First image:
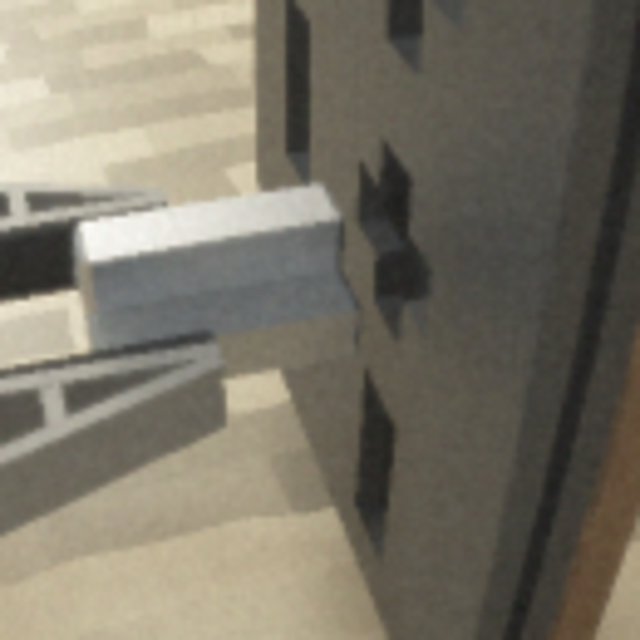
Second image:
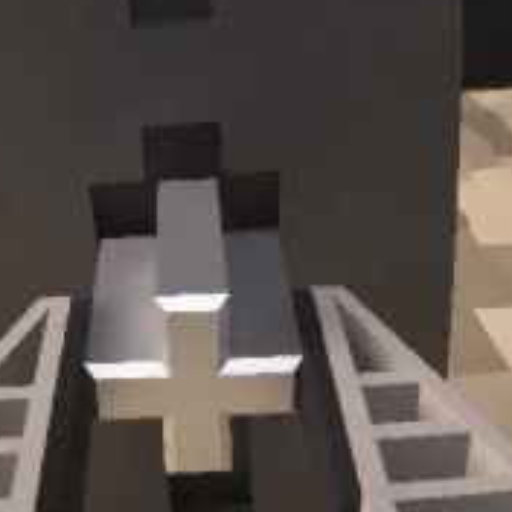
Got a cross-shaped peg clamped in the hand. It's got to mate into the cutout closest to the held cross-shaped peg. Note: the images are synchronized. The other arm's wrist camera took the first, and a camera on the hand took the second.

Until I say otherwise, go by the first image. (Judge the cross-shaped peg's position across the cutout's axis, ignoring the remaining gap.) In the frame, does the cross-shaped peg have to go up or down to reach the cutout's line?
It has to go up in the frame.

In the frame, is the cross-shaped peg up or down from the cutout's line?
It's down from the line in the frame.

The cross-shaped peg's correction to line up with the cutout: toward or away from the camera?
Toward

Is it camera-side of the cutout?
No.

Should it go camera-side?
Yes.
